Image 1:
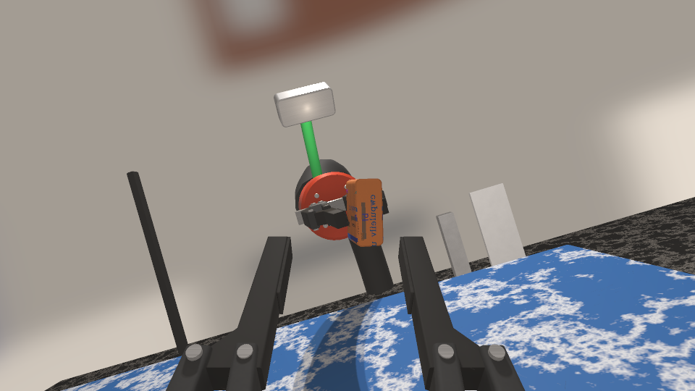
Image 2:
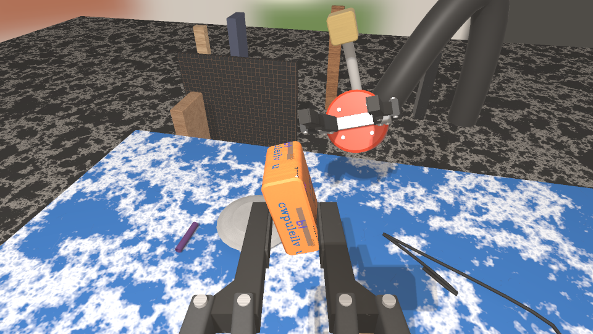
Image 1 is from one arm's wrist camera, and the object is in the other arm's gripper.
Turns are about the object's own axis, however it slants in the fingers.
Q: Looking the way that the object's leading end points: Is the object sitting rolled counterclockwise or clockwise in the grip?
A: Counterclockwise
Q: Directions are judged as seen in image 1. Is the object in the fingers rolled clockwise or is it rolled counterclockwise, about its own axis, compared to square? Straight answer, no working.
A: Clockwise
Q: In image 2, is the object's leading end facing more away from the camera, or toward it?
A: Away
